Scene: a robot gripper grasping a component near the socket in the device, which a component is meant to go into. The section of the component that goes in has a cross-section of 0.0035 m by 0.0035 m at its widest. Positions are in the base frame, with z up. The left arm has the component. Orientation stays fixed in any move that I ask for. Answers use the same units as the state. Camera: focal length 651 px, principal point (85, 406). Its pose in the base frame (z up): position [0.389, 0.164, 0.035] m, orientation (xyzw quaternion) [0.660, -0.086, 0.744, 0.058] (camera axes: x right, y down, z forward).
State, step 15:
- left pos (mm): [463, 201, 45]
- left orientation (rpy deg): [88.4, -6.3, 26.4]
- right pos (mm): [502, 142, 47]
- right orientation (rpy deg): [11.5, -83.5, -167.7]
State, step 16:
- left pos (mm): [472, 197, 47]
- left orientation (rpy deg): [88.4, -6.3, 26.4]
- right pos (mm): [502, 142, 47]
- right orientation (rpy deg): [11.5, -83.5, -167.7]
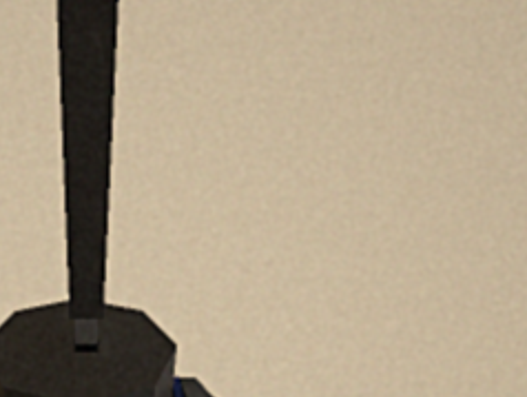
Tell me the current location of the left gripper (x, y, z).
[472, 197, 47]

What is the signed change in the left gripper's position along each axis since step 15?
[9, -4, 2]

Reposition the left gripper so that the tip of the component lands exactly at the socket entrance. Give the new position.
[473, 196, 47]

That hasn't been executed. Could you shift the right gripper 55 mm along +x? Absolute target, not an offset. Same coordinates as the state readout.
[557, 142, 47]
